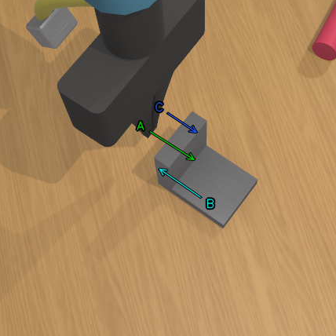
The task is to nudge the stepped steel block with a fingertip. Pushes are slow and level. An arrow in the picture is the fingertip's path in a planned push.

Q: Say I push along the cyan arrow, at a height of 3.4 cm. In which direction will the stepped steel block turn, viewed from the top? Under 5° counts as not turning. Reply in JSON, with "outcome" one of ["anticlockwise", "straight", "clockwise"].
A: {"outcome": "clockwise"}
